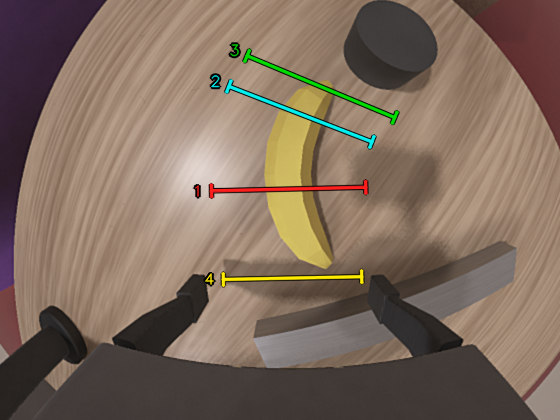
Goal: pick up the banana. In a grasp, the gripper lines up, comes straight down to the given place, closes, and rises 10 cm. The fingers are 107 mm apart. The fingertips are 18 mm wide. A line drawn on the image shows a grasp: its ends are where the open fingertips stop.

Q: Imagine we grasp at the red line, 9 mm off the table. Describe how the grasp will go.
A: It's held firmly, and lifts cleanly.
